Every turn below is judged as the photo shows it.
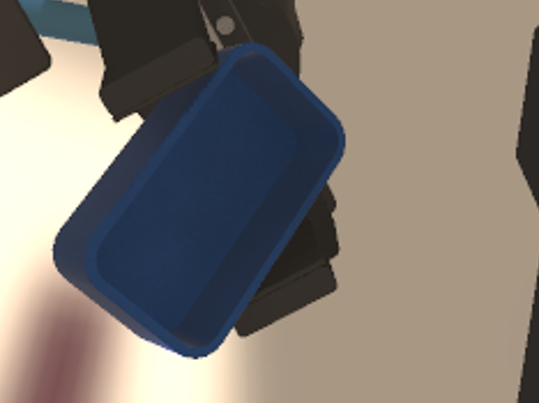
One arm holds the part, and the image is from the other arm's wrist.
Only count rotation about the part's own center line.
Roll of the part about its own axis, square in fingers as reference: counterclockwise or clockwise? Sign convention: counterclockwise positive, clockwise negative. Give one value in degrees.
18

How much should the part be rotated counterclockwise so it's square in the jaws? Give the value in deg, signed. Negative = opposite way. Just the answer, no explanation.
-18
